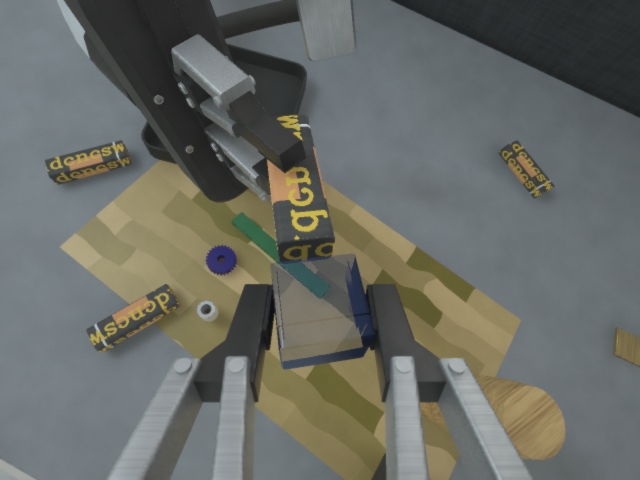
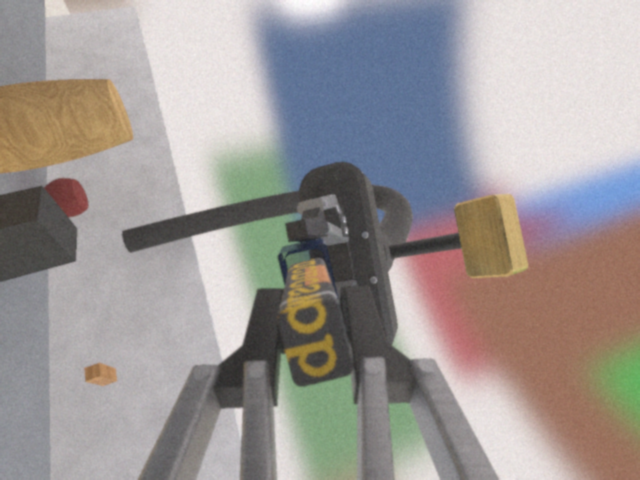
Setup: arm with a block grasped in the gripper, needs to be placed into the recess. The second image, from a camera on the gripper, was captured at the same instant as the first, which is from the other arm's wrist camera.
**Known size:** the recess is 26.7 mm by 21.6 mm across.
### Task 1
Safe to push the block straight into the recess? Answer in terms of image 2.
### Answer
Yes. It's lined up and straight, so push it straight in.
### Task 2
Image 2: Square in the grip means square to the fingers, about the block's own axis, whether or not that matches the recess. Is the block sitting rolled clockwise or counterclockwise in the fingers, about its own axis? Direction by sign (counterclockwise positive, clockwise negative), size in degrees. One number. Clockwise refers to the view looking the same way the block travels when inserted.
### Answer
11.9
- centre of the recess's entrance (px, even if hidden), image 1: [312, 274]
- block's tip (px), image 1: [306, 251]
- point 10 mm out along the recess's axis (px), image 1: [308, 252]
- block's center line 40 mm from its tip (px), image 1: [293, 176]
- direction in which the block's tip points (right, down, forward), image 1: [0.16, 0.83, -0.53]
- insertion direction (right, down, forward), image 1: [0.16, 0.83, -0.54]
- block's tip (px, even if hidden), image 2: [310, 283]
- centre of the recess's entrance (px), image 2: [308, 277]
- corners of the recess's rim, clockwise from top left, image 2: [281, 256], [323, 247], [334, 297], [293, 307]
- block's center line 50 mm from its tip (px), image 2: [313, 317]
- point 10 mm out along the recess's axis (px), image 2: [308, 281]
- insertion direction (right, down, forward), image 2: [-0.04, -0.10, 0.99]
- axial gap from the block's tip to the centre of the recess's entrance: 10.1 mm
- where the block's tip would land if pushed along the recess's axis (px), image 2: [310, 278]
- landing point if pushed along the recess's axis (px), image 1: [310, 273]
